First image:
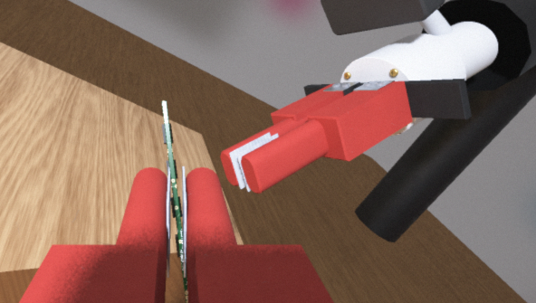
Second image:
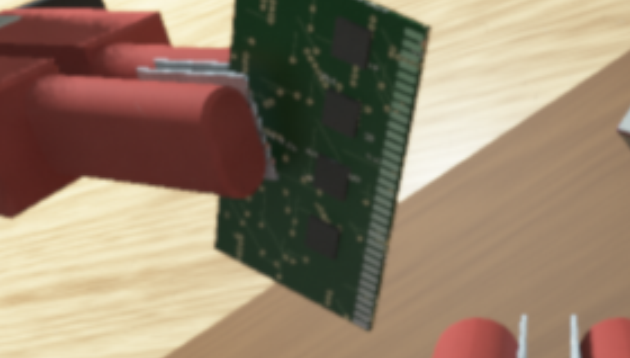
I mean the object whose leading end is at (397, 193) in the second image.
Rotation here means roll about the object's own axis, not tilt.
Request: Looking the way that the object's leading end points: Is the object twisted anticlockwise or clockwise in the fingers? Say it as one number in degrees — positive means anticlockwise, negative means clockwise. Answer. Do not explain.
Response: +7
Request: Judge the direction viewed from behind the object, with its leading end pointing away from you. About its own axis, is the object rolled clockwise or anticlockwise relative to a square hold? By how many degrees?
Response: anticlockwise, 7 degrees
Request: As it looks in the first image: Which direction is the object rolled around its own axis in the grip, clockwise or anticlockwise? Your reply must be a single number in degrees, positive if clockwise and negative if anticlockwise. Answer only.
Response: -7
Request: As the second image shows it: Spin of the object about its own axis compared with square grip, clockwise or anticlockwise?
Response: clockwise
